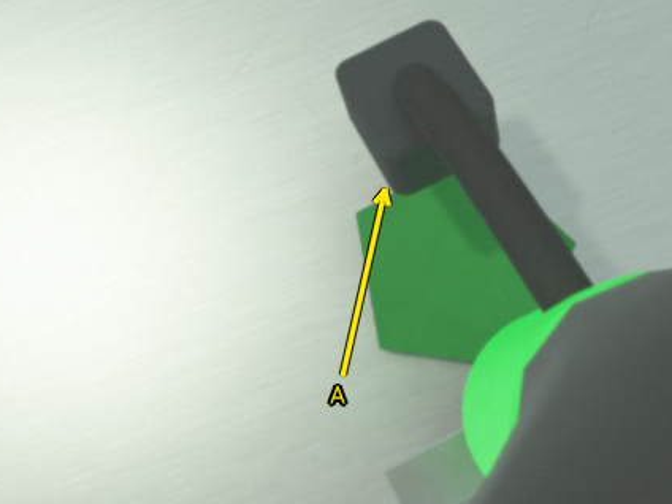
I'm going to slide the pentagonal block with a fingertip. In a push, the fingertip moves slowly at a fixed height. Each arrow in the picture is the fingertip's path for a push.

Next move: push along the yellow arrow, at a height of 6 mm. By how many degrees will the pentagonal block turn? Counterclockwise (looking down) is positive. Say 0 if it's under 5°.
-49
